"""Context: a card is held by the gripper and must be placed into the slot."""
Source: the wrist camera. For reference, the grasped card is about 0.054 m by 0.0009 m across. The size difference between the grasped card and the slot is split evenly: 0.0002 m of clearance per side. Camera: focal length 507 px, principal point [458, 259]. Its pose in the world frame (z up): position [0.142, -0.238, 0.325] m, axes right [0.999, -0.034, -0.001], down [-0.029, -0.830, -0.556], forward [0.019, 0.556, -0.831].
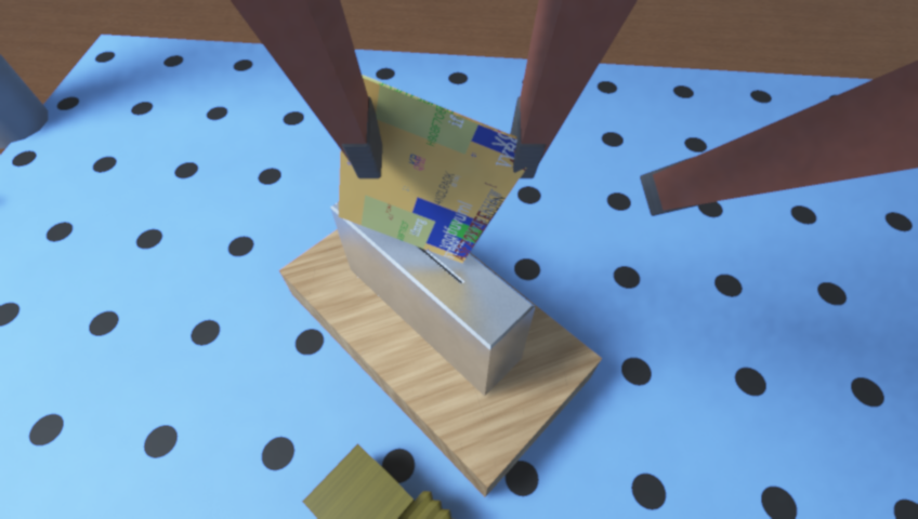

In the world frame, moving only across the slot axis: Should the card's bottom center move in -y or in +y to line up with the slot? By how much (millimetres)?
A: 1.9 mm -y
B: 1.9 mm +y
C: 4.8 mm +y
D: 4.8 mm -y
C
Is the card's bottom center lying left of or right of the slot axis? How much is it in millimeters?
left, 6.3 mm
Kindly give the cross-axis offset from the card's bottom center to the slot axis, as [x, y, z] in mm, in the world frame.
[5.7, 4.8, 0.0]
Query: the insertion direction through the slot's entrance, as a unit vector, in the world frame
[0.00, 0.00, -1.00]
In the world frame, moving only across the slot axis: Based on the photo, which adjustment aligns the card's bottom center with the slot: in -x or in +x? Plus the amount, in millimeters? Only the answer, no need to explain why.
+x, 5.7 mm
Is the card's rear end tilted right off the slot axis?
yes
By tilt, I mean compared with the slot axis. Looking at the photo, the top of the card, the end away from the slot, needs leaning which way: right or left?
left
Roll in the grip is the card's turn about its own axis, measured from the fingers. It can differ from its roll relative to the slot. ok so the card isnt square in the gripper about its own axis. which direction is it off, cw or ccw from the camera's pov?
cw
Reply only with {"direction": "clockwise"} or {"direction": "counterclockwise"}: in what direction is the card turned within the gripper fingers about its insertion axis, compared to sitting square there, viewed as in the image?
{"direction": "clockwise"}
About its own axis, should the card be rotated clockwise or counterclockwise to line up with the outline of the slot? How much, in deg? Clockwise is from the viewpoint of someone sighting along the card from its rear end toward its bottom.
clockwise, 29 deg
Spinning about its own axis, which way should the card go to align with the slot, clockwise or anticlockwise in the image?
It should go clockwise.
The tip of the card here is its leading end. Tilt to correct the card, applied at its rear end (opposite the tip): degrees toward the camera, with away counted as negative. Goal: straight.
-14°
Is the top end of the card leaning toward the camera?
Yes
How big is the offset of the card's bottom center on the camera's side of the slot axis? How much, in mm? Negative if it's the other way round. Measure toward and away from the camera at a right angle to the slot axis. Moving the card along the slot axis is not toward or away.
4.0
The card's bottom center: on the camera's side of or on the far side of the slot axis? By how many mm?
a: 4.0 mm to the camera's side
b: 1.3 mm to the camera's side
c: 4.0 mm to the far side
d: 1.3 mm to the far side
a
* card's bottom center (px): [401, 239]
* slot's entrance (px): [417, 244]
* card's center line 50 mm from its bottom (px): [421, 178]
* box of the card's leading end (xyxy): [341, 216, 459, 262]
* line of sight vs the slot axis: 36 deg
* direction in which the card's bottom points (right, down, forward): [-0.23, 0.36, 0.91]
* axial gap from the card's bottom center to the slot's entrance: 10.6 mm
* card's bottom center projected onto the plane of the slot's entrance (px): [403, 254]
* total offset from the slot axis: 7.5 mm
